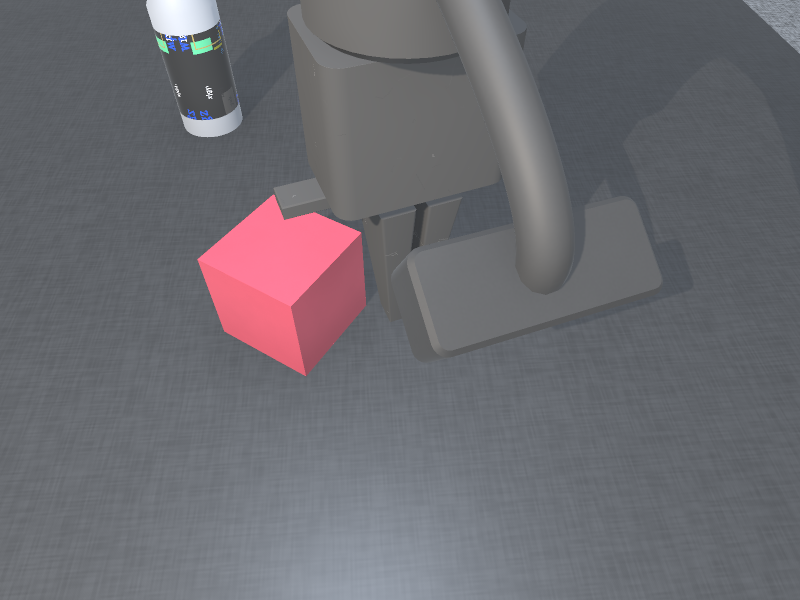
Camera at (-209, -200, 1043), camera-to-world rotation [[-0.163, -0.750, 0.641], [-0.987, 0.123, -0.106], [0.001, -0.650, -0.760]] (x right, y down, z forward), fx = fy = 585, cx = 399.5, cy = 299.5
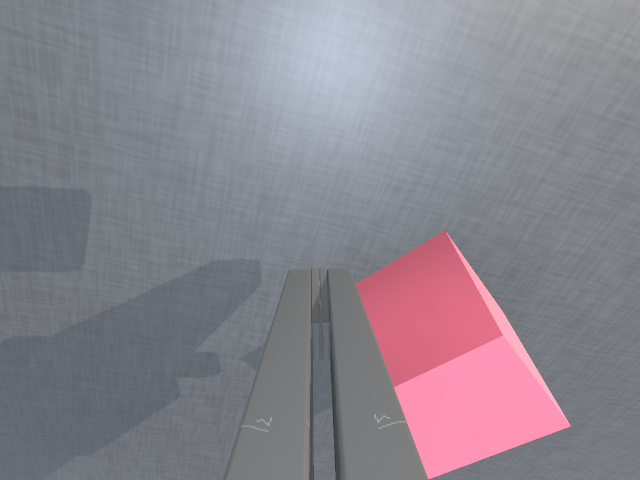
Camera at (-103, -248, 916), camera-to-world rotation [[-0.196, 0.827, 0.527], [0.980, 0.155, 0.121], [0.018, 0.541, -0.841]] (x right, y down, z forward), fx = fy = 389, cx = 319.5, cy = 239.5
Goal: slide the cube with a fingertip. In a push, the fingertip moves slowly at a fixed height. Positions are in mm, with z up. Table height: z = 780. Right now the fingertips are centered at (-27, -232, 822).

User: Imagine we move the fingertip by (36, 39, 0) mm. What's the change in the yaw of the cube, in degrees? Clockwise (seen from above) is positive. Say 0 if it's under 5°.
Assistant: -15
